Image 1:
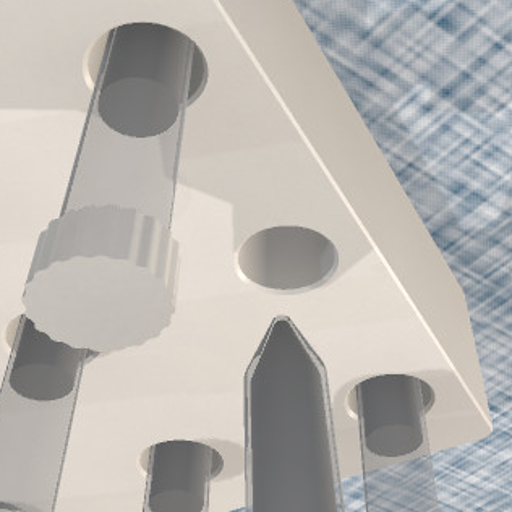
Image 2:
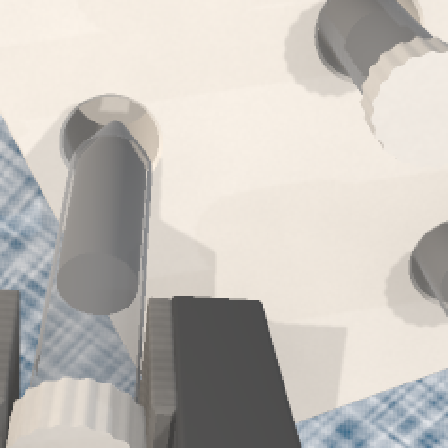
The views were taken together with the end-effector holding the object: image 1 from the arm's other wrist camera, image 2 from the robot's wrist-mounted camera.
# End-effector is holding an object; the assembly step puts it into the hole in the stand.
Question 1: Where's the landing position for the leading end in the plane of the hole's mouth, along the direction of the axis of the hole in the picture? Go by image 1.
[281, 282]
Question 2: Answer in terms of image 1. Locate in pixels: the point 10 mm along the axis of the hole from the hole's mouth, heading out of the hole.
[287, 324]
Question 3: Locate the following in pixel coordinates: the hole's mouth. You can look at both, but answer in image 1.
[286, 261]
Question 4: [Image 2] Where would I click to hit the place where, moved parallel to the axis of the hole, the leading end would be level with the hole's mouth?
[116, 113]
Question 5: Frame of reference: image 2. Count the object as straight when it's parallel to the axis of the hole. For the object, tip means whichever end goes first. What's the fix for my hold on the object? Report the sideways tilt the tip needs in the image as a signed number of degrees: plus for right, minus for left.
-2°
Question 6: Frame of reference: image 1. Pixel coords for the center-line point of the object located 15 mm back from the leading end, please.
[288, 413]
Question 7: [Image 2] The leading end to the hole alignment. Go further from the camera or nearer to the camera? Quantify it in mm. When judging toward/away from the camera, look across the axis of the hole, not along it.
further, 5 mm
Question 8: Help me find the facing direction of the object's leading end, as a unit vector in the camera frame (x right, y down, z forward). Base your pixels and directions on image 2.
[0.09, -0.55, 0.83]
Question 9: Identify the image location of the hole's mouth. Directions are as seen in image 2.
[110, 143]
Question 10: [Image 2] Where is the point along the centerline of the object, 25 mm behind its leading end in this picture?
[101, 245]
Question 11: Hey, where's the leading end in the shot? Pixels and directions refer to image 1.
[281, 322]
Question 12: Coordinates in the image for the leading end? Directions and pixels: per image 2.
[115, 129]
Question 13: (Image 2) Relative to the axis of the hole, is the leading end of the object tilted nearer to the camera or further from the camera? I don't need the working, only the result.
nearer
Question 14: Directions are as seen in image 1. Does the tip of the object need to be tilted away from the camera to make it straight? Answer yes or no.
no
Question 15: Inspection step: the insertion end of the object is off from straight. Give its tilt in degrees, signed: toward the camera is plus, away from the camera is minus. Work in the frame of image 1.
-12°
